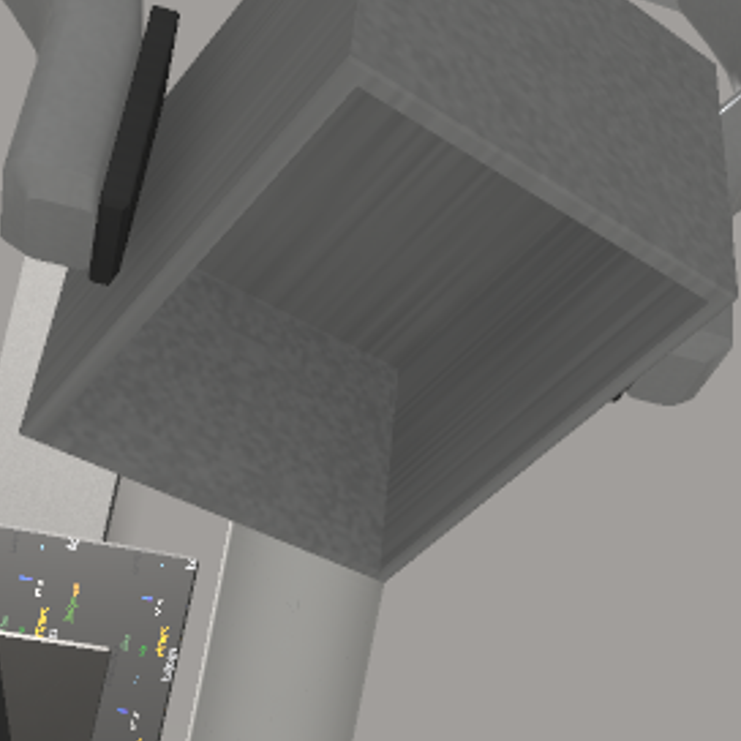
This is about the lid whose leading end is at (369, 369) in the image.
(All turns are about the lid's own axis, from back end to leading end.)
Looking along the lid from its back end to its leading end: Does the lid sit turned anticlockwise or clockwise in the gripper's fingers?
Anticlockwise
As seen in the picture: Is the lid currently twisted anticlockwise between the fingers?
No
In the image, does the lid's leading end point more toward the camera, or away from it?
Toward
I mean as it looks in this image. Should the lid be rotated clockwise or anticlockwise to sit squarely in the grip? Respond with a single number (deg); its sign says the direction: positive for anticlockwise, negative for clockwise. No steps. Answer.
20
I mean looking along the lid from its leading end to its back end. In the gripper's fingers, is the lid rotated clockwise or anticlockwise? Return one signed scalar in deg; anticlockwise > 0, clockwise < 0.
-20
